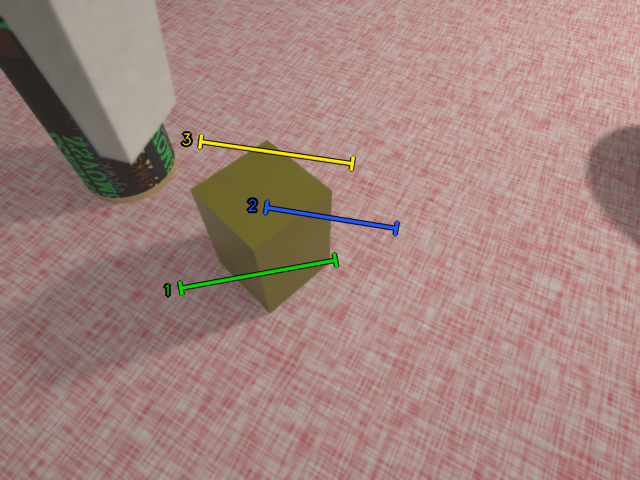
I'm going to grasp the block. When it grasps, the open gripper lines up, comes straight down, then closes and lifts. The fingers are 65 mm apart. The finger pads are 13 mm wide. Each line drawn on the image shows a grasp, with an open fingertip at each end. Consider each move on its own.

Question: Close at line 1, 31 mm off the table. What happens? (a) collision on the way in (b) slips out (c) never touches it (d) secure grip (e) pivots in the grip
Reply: b

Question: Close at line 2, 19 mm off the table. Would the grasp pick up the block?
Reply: No
